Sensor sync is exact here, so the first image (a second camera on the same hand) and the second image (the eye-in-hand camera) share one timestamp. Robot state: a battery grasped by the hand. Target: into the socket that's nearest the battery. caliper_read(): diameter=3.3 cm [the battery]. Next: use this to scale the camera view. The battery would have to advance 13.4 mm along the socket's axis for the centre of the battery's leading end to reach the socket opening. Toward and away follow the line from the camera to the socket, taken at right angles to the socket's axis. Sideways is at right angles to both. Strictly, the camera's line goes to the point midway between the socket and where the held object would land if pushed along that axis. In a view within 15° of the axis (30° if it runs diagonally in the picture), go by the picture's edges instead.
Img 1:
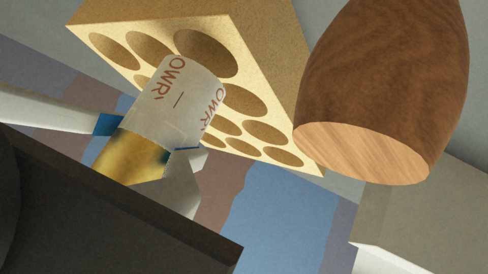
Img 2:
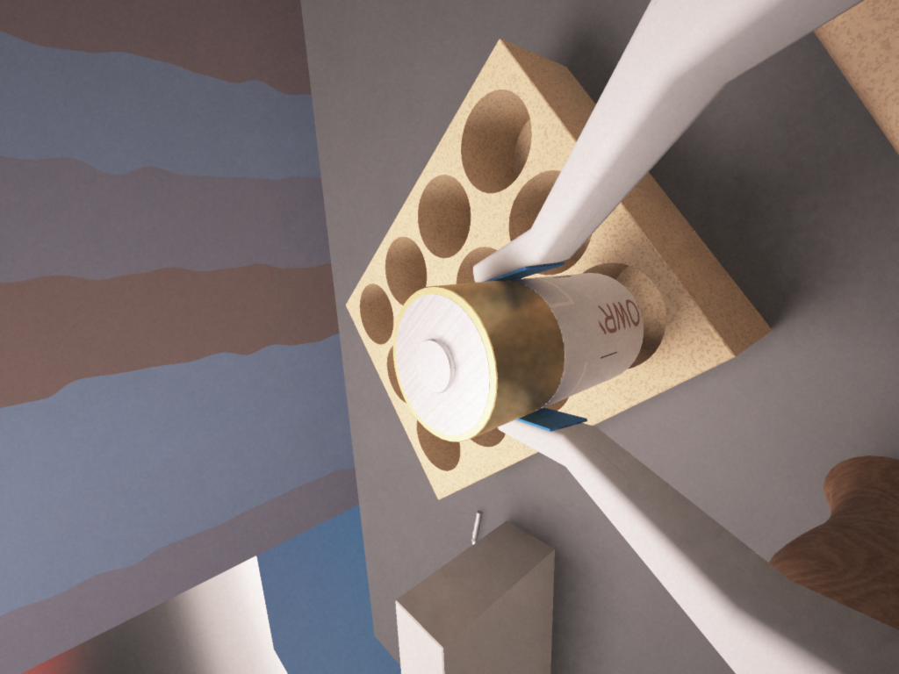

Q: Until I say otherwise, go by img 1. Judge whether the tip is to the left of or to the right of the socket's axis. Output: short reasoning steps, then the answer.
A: Tip at [195, 78], socket at [205, 55]
Gap along the axis ≈ 13.4 mm
Pushed straight in, it lands at [207, 56]
Its miss has a component of 1.9 px to the right
Scale that way ≈ 2.09 px/mm
Offset = 1.9 / 2.09 = 0.9 mm
So: right
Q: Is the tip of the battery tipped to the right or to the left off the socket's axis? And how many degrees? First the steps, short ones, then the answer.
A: Tip at [195, 78]
50 mm back along its center line: [138, 170]
If it were straight, that would be at [141, 172]
The difference has a component of 4.0 px to the left
At about 2.43 px/mm, that's 4.0 / 2.43 = 1.6 mm
Its back end leans asin(1.6 / 50) = 2° that way, so its tip points to the right
So: 2 degrees right
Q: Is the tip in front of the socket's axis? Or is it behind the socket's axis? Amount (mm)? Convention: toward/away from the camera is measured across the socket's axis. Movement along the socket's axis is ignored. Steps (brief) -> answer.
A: Img 1: tip at [195, 78], socket at [205, 55]
Img 2: tip at [589, 327], socket at [609, 317]
Let g be the gap along the axis, d the offset away from img 1's camera, and s the offset to the right in img 1
s ≈ 0.9 mm
In img 1 it looks 11.5 mm out along the axis: 0.88 g + 0.47 d = 11.5
In img 2 it looks 1.2 mm across the axis (down is positive): -0.55 d + 0.83 s = 1.2
Solving: g = 13.5 mm, d = -0.8 mm
So: 0.8 mm in front
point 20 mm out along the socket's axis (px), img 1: [186, 88]
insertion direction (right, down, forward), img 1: [0.40, -0.86, 0.31]
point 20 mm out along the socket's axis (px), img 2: [576, 327]
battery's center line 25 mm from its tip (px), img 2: [540, 339]
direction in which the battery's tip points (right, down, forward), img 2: [0.74, -0.16, 0.66]
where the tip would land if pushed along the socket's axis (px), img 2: [611, 321]
